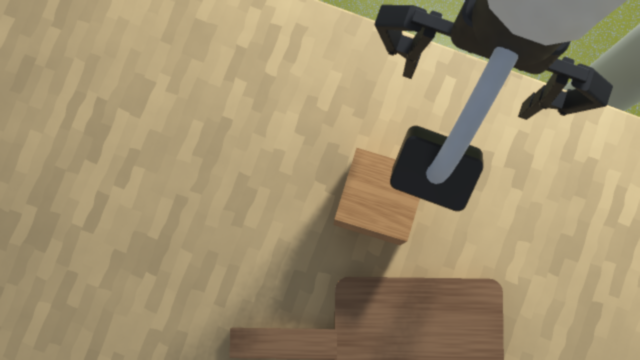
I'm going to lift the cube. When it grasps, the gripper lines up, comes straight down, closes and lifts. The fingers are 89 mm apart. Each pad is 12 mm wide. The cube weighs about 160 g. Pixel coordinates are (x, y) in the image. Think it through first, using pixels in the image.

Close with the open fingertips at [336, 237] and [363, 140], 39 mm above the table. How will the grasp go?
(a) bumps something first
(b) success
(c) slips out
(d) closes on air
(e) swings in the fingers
Way in: clear.
The fingers overlap it by 25 mm from their tips.
Width at the pads: 63 mm
Once gripped, the pads press on it head-on.
Weight: about 160 g
Center of mass: [379, 198], 29 mm horizontally from the middle of where it's gripped
The pads can hold that.
Answer: b
